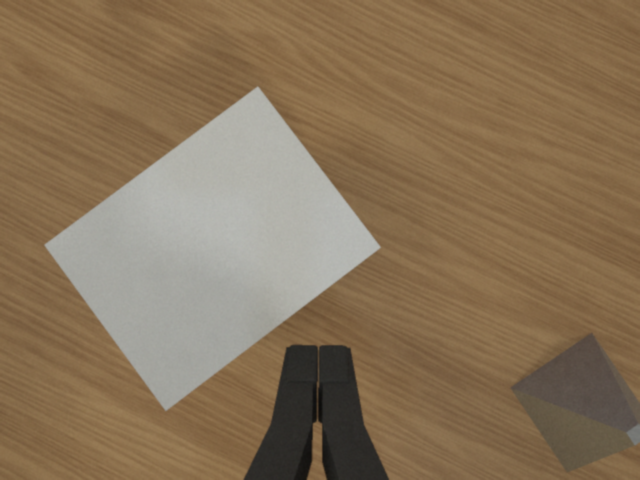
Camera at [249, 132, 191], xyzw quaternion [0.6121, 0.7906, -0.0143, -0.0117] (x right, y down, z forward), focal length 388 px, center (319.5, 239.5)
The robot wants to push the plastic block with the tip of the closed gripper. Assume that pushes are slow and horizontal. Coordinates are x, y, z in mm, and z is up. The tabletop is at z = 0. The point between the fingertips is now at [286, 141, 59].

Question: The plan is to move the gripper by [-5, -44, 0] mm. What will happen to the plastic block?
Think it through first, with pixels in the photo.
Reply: The push goes from [318, 366] to [195, 320].
In the photo, it goes mostly left.
The center of mass is at [241, 248]. Projected to the push's height, it's at [231, 247].
The push's line passes below the center of mass.
Pushing left, below the center of mass, turns it clockwise.
Answer: It slides, and turns clockwise by about 35° (seen from above).

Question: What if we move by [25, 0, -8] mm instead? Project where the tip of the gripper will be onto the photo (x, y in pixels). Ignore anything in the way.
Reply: [301, 427]

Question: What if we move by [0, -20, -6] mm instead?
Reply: [263, 347]

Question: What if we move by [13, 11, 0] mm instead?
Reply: [339, 411]

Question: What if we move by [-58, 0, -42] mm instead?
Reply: [350, 213]

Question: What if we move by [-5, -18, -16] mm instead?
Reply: [276, 330]

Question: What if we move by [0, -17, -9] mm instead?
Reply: [271, 346]

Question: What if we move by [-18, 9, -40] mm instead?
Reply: [347, 305]
